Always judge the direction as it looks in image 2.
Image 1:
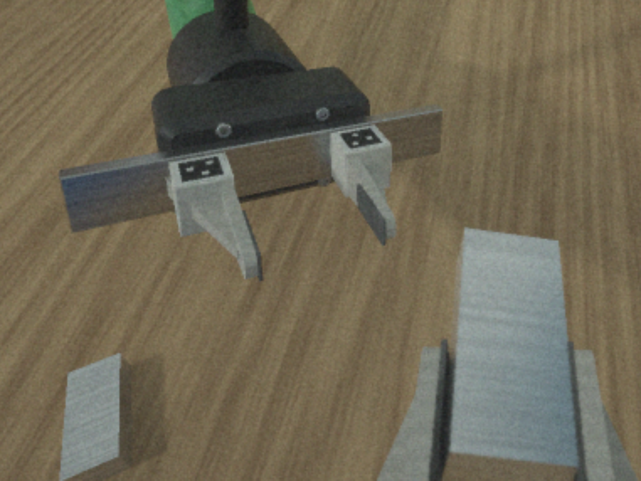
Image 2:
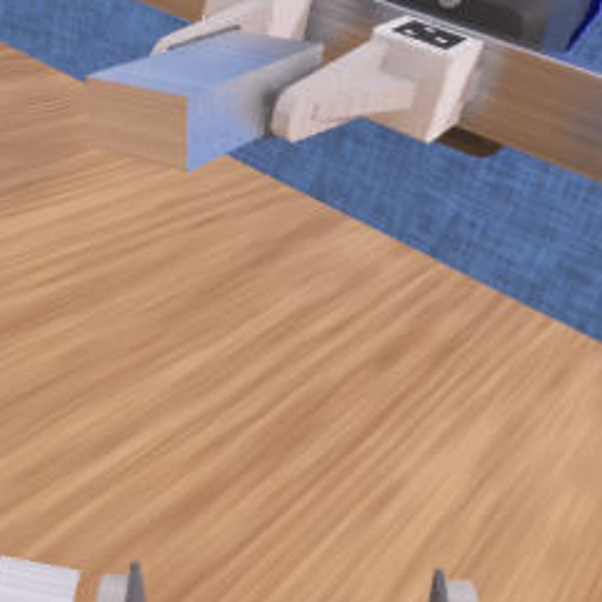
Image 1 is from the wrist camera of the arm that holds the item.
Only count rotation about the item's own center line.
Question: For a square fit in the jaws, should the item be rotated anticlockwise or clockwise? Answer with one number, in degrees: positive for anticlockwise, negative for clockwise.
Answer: -11
